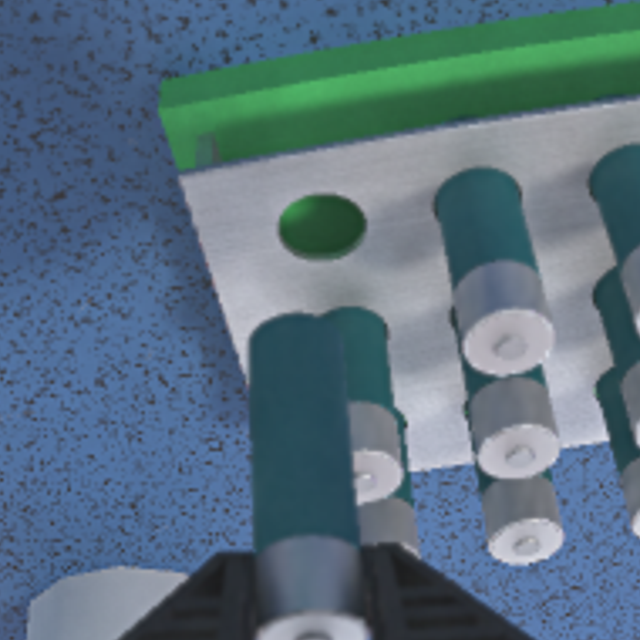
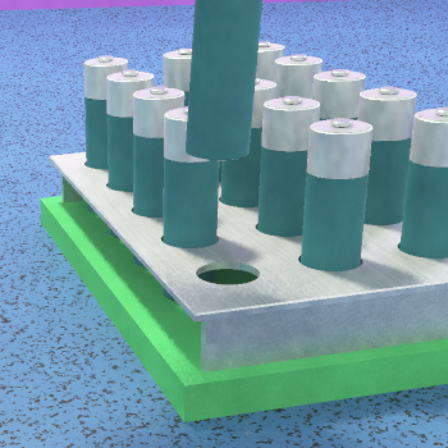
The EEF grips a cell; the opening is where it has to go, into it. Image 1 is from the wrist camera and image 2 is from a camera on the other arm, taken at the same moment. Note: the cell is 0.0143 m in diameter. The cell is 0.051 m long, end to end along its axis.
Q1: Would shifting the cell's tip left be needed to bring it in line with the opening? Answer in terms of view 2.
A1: No
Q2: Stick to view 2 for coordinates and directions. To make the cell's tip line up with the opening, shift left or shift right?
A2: Right
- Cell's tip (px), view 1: (294, 342)
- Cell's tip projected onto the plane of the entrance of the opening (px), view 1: (287, 208)
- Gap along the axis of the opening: 0.0319 m
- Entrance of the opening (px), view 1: (322, 228)
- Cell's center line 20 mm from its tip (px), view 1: (301, 449)
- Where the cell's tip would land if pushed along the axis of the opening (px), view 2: (212, 282)
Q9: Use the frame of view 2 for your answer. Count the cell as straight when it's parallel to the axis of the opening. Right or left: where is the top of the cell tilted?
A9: right
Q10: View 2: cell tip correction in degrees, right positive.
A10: 3
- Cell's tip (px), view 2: (216, 153)
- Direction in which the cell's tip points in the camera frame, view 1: [-0.06, -0.78, 0.62]
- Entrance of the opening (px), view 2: (227, 273)
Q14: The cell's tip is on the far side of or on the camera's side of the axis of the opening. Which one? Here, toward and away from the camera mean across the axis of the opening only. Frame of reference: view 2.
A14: Camera's side
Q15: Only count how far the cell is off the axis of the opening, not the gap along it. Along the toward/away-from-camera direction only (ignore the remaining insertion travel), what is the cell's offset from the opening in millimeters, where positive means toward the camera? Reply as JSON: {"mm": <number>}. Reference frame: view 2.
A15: {"mm": 6.7}
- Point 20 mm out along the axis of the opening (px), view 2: (230, 194)
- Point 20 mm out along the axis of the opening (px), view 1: (328, 309)
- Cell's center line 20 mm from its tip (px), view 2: (223, 63)
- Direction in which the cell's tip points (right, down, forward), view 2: [0.01, 0.91, 0.42]
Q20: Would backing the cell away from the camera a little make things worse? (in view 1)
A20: No
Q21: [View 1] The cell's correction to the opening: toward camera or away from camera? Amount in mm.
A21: Away from camera, 5.0 mm.
